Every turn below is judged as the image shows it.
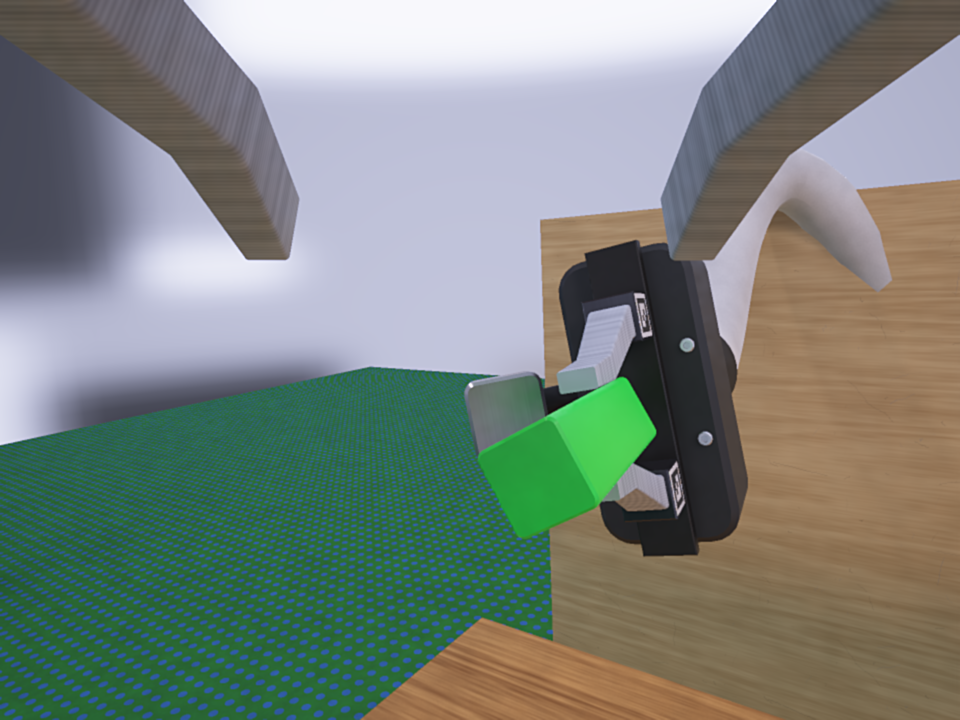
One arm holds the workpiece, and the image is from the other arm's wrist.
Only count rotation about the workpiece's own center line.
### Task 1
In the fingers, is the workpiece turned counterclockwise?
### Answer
Yes
